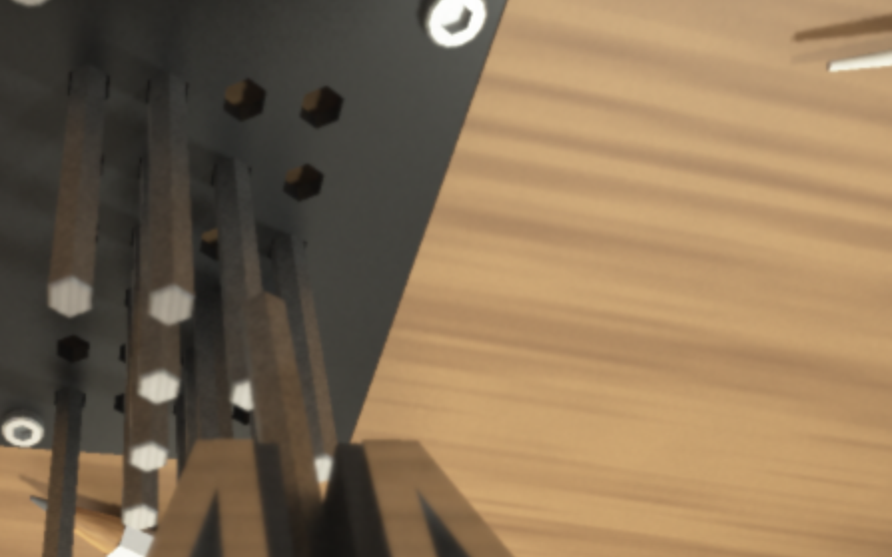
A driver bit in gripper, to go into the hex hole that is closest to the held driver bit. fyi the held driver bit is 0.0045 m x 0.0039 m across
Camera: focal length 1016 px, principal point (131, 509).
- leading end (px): (261, 309)
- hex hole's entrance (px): (244, 100)
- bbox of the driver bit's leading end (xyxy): [240, 290, 283, 326]
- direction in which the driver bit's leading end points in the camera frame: [-0.02, -0.76, 0.65]
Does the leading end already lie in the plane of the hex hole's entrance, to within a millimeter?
no
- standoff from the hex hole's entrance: 35 mm
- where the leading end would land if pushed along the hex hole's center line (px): (240, 119)
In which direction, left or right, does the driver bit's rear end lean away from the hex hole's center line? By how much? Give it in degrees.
right, 2 degrees
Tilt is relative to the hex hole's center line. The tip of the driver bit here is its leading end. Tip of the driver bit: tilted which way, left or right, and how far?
2° to the left
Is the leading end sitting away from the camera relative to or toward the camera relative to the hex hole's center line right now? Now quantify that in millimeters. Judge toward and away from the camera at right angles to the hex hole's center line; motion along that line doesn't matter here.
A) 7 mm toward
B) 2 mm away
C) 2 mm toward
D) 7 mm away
B
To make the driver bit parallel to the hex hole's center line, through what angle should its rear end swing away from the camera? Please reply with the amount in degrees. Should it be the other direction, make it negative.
-1
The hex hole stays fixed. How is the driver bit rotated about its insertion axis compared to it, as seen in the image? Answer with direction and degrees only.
counterclockwise 5 degrees
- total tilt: 2 degrees
